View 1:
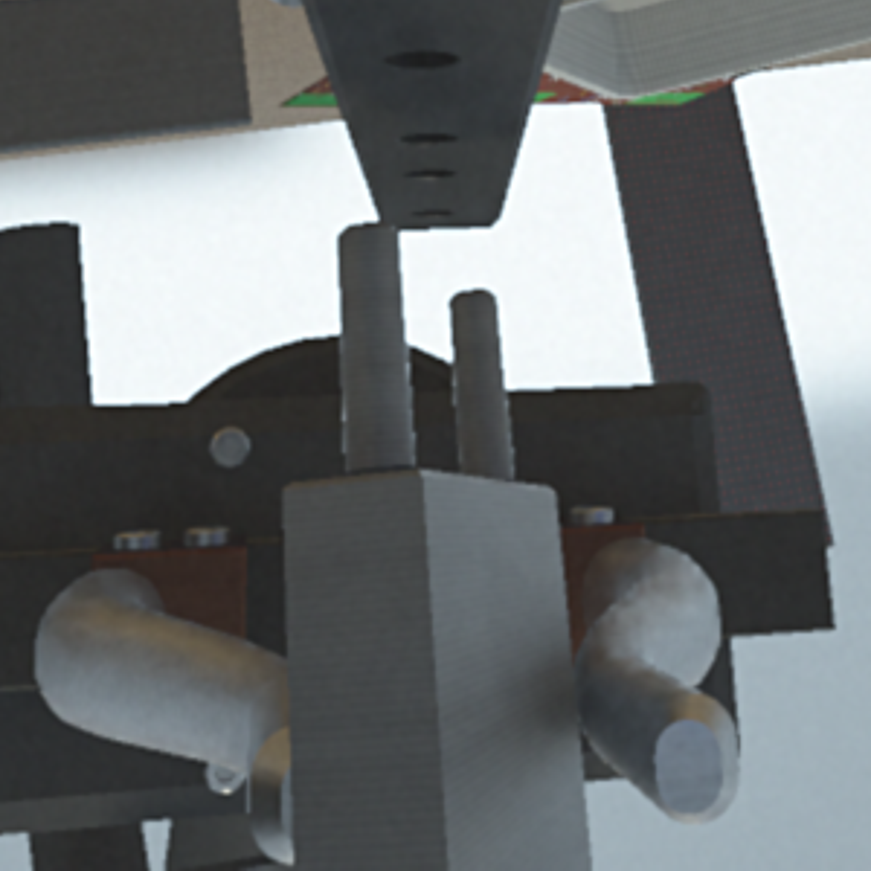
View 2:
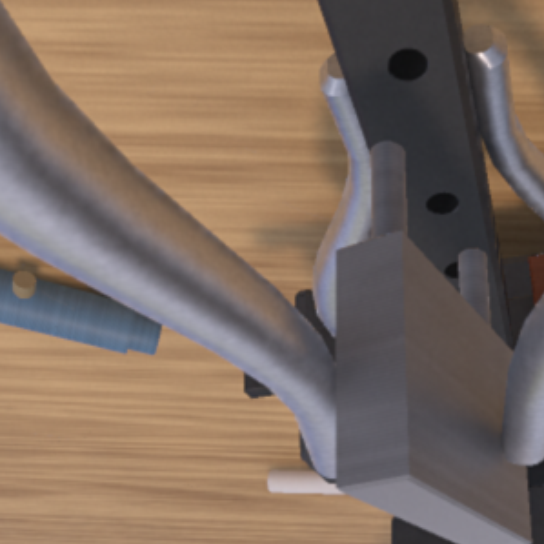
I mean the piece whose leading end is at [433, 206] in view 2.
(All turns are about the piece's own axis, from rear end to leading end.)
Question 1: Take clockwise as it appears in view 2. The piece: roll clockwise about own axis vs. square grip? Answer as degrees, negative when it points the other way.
-24

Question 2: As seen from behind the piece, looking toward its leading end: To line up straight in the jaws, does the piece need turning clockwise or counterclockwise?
clockwise
